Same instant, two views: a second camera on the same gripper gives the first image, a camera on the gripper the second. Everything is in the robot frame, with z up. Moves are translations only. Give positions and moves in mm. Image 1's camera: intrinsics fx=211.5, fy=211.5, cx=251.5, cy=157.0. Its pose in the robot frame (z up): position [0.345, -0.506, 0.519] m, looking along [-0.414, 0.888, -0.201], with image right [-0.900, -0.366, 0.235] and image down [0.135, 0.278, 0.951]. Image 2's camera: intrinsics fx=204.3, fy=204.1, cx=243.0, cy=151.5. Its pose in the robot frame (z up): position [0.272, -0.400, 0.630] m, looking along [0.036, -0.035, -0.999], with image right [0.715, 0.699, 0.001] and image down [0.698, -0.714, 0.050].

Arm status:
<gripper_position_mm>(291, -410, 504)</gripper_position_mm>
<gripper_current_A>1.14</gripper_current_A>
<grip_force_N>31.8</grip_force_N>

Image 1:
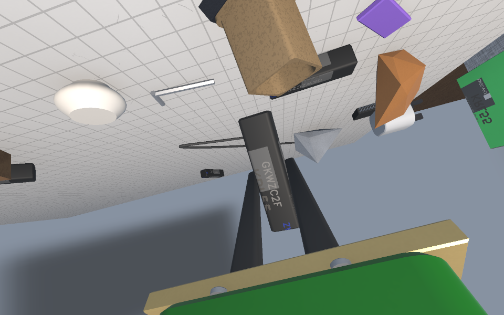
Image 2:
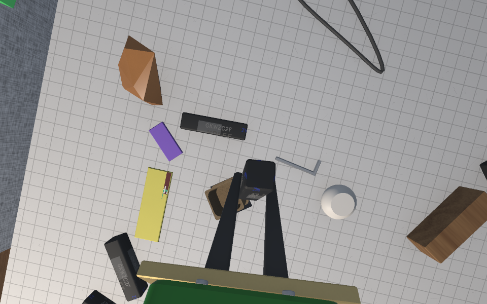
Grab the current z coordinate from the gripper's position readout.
504

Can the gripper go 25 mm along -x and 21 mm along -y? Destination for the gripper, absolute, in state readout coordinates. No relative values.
(266, -431, 504)
